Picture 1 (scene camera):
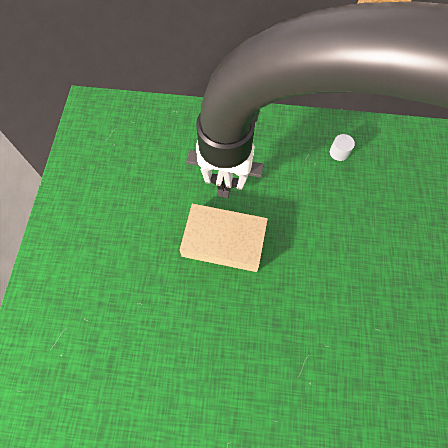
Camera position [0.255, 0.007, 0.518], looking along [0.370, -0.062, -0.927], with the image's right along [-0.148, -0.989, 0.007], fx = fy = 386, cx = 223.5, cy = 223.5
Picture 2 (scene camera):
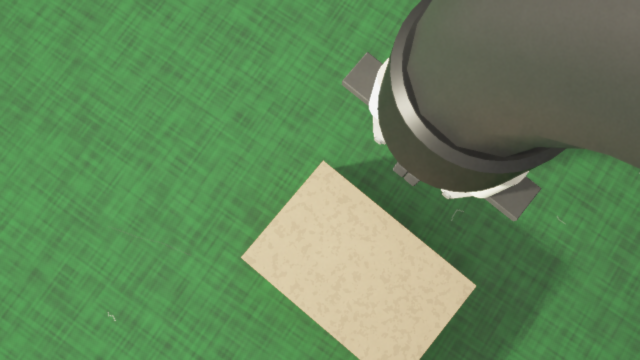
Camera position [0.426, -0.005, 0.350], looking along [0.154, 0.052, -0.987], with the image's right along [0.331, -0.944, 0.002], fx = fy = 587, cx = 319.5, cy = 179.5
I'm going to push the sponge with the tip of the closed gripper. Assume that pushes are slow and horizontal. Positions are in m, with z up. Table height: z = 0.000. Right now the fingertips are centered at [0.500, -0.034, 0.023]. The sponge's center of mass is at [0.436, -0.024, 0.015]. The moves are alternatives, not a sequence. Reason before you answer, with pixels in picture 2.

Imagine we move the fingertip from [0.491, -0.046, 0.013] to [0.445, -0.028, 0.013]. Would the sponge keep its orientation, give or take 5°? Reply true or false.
Center of mass: [356, 271]
Path: [422, 193] to [368, 258]
Looking along the push, its line passes 0.001 m left of the center of mass.
That leaves almost no lever to turn it.
Answer: true

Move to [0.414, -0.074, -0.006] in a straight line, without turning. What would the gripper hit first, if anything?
Path of the gripper's tip: [410, 169] to [423, 335]
Height above the table: 0.023 m to -0.006 m
After 0.034 m, a finger hits the sponge at [417, 244].
Answer: The sponge

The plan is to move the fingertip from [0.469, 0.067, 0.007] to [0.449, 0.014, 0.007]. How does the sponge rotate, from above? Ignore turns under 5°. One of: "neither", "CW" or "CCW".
Center of mass: [356, 271]
Path: [228, 167] to [301, 228]
Looking along the push, its line passes 0.001 m right of the center of mass.
That leaves almost no lever to turn it.
Answer: neither

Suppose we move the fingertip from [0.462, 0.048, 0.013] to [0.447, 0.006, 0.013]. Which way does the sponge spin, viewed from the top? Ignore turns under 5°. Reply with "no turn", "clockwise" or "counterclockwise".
Center of mass: [356, 271]
Path: [254, 186] to [313, 235]
The line of the push goes through the center of mass.
That leaves almost no lever to turn it.
Answer: no turn

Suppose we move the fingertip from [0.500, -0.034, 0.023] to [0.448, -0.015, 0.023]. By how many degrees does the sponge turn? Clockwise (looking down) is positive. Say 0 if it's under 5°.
Center of mass: [356, 271]
Path: [410, 169] to [348, 244]
Looking along the push, its line passes 0.013 m right of the center of mass.
Pushing on the right turns it counterclockwise.
Answer: -10

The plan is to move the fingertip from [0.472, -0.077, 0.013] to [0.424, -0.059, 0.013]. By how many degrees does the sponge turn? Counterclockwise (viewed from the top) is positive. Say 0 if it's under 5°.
Center of mass: [356, 271]
Path: [464, 242] to [408, 313]
Looking along the push, its line passes 0.037 m left of the center of mass.
Pushing on the left turns it clockwise.
Answer: -27
